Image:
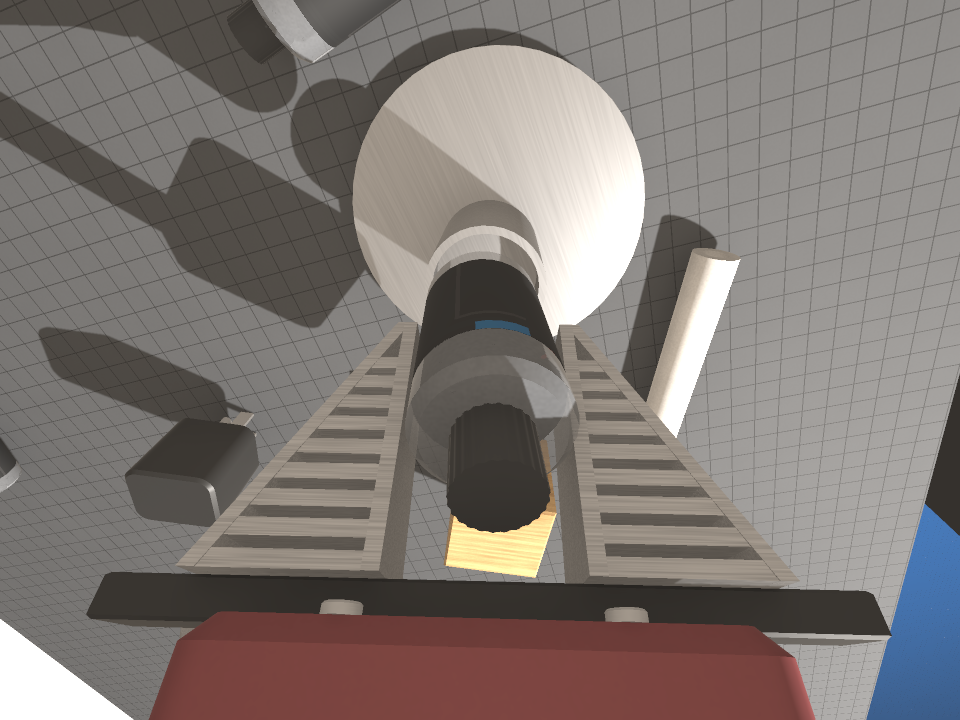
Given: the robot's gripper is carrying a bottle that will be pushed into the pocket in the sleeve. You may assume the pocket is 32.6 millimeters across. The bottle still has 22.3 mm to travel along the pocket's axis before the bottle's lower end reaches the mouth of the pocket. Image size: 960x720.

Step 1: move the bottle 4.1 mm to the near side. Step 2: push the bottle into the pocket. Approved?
Not yet. That move goes the wrong way. Tilt the bottle's back end 5° left, pivoting on its leading end. Shift the bottle 4.1 mm to the far side. Then slide it straight in.
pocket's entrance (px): (485, 287)
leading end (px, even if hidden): (481, 301)
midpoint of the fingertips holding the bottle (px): (487, 348)
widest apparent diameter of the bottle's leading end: 92 px
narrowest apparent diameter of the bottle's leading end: 85 px
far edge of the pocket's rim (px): (480, 334)
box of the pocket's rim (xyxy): [433, 233, 538, 335]
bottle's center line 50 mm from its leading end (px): (492, 425)
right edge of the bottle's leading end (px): (526, 305)
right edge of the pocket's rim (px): (538, 292)
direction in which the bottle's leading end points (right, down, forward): [-0.03, -0.51, 0.86]
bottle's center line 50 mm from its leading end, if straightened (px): (468, 418)
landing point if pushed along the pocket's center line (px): (484, 274)
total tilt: 5°
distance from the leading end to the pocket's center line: 4.2 mm
